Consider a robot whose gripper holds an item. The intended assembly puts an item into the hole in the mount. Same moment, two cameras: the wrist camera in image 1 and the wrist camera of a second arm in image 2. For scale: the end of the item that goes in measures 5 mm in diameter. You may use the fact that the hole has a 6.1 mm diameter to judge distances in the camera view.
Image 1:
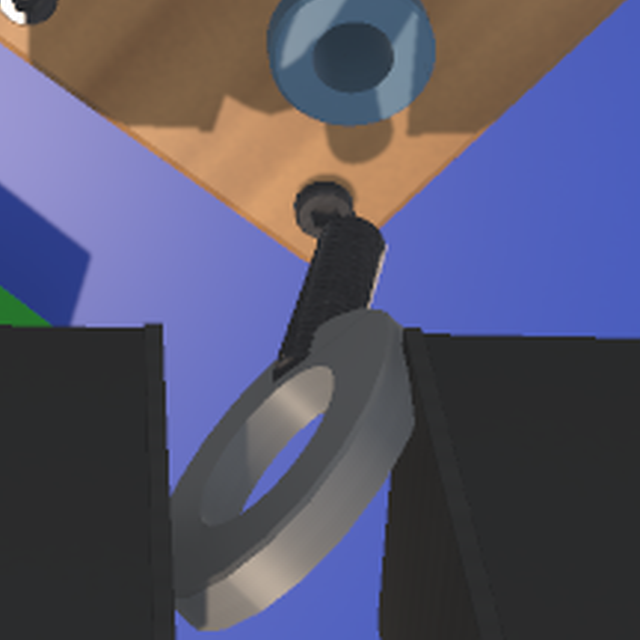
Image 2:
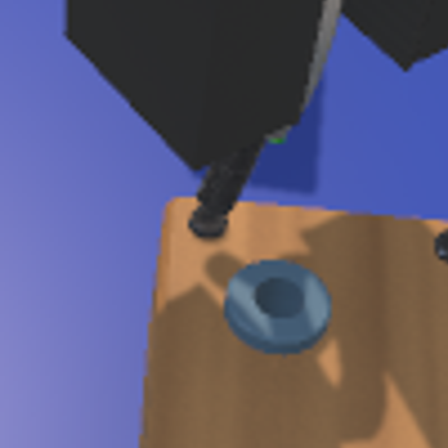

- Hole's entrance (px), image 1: [353, 57]
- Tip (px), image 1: [353, 241]
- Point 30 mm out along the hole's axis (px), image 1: [419, 321]
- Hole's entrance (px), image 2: [279, 298]
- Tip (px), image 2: [214, 201]
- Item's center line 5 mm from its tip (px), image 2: [229, 170]
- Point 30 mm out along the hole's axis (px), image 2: [321, 120]
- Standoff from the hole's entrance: 4.5 mm
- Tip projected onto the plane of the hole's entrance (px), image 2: [210, 225]
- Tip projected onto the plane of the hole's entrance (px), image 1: [346, 206]

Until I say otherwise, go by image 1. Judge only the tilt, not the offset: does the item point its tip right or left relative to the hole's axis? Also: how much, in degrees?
Right, 17°

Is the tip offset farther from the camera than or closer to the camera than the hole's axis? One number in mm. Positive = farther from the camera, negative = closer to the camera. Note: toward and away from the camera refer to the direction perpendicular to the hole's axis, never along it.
12.8

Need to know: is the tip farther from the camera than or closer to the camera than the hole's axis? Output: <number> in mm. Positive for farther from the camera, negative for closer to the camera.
12.8

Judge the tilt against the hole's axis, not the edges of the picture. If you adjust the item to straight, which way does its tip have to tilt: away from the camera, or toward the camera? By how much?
Toward the camera, 5 degrees

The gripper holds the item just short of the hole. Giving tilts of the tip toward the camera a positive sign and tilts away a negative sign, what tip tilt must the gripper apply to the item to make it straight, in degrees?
+5°
